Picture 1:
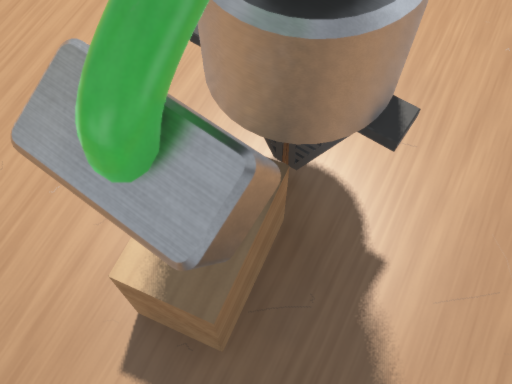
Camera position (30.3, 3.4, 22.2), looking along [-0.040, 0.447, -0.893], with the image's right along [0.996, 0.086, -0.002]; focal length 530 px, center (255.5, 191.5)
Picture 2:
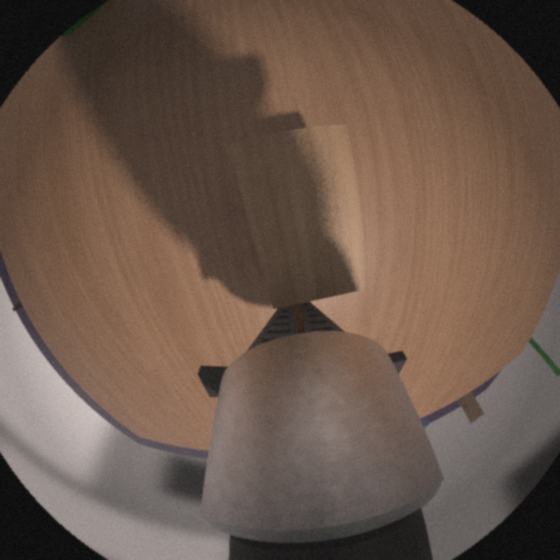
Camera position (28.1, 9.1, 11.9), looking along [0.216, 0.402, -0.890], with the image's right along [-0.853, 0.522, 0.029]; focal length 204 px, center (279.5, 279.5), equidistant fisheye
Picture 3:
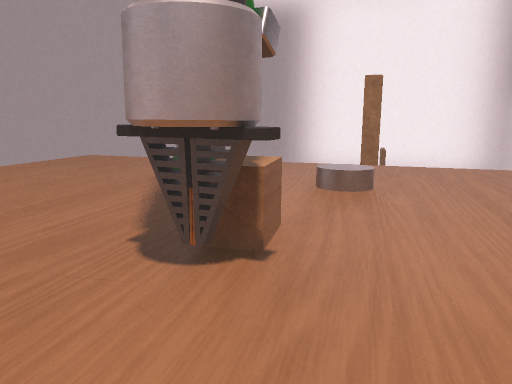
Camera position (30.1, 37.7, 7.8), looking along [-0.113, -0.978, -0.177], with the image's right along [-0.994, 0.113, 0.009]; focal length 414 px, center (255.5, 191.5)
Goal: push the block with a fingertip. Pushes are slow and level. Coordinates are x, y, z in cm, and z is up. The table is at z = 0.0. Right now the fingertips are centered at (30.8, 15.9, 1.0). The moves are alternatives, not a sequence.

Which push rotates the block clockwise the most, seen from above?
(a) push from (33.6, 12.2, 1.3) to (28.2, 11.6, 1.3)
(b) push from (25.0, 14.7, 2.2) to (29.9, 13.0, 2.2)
(b)

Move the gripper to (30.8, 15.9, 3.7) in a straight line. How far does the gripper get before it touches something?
All the way

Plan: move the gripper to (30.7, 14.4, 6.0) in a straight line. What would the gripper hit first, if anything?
Nothing
